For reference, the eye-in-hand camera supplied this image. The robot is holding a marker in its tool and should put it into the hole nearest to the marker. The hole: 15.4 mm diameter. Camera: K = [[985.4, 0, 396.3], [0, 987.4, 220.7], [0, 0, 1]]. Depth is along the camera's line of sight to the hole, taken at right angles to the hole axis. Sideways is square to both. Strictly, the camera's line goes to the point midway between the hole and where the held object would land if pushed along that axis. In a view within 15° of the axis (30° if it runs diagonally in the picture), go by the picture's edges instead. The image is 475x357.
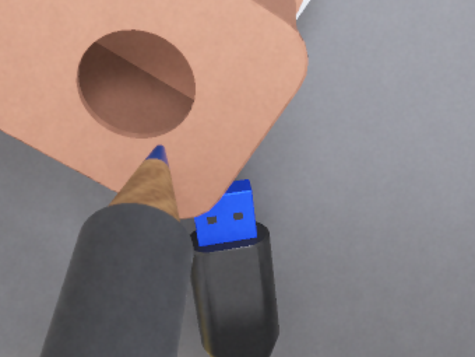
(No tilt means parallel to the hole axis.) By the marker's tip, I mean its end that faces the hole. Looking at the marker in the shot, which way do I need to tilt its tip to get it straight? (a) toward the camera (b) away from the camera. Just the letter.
b

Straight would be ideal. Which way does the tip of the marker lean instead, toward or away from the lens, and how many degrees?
Toward the lens, 7°

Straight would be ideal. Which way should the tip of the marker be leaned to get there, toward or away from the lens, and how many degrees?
Away from the lens, 7°

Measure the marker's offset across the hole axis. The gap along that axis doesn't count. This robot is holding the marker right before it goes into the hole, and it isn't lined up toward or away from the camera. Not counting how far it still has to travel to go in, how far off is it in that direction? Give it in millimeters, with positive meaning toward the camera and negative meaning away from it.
-4 mm

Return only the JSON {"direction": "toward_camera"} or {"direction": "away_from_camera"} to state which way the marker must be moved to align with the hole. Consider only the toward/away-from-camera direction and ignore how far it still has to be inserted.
{"direction": "toward_camera"}

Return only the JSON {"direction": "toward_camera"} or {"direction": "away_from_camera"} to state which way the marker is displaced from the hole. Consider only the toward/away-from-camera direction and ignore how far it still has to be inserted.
{"direction": "away_from_camera"}

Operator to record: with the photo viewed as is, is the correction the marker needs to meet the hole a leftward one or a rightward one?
Leftward

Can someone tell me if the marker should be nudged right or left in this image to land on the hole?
It should be nudged left.

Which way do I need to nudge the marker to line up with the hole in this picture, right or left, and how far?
Left, 5 mm
